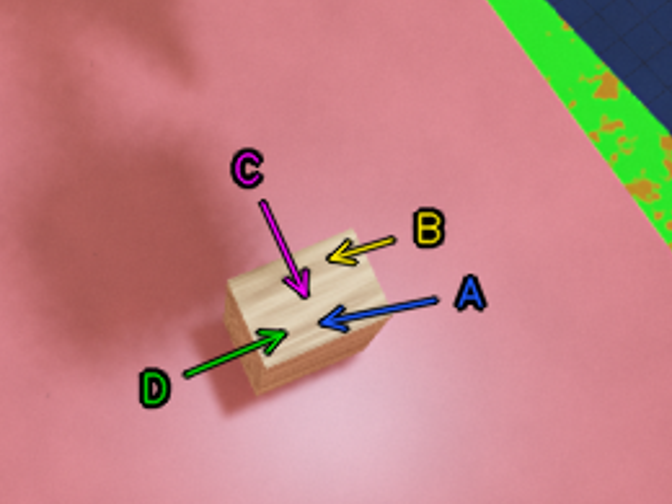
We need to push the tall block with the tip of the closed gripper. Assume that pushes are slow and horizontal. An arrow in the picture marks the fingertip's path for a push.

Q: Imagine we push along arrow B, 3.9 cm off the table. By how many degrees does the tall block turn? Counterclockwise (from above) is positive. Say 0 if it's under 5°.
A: 14

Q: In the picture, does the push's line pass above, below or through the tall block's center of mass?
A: Above it

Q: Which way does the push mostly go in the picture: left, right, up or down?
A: left

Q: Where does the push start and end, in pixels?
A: From (392, 240) to (331, 258)
